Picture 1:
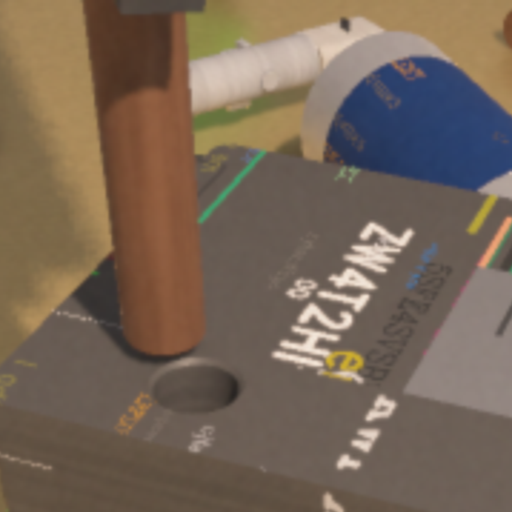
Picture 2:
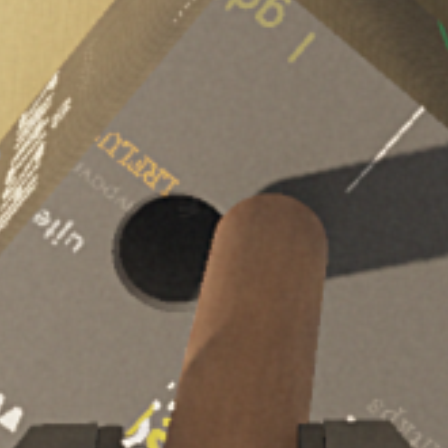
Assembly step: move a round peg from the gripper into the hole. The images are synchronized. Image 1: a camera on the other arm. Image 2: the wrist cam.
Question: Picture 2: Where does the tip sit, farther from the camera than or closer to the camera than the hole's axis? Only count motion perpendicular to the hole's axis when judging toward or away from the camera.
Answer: closer
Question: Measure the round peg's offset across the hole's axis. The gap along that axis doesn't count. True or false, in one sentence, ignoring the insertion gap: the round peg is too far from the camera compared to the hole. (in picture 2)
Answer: False, it is not too far from the camera.
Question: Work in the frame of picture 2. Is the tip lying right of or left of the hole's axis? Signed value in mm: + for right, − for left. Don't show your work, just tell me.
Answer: 7.2
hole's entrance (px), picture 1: [195, 385]
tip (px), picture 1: [164, 328]
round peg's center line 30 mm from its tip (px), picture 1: [138, 51]
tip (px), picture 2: [270, 248]
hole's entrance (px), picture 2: [177, 252]
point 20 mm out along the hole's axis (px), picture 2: [174, 358]
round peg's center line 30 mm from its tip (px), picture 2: [240, 415]
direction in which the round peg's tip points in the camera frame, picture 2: [0.11, -0.48, 0.87]
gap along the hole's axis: 2.7 mm
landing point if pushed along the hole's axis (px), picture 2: [269, 235]
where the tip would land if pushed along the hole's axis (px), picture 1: [166, 350]
